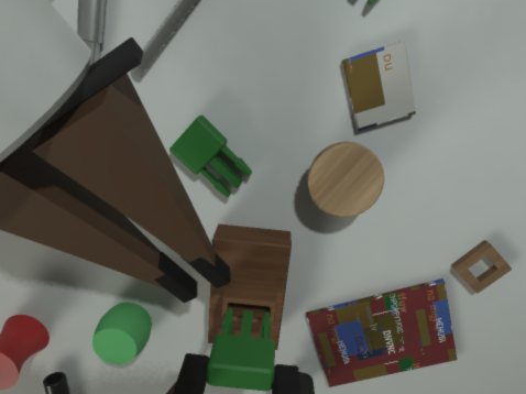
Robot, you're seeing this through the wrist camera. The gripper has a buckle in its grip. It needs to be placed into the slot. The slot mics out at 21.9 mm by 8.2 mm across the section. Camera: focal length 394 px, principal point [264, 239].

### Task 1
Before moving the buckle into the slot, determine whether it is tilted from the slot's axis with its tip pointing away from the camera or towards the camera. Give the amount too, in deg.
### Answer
0°
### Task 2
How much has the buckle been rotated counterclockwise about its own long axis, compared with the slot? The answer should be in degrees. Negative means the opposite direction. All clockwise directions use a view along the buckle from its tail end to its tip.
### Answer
0
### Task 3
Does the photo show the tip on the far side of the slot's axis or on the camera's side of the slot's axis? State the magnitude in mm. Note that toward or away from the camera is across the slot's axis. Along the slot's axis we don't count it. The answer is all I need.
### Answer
Camera's side, 5 mm
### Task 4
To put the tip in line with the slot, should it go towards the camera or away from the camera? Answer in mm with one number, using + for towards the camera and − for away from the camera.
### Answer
-5
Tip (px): [248, 317]
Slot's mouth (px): [248, 311]
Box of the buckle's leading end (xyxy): [227, 308, 269, 326]
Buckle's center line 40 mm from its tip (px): [240, 378]
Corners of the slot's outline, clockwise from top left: [227, 302], [271, 306], [269, 320], [226, 316]
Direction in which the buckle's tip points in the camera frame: [0.04, -0.39, 0.92]
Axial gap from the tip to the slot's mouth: 12 mm
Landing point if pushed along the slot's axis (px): [249, 303]
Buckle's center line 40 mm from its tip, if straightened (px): [240, 378]
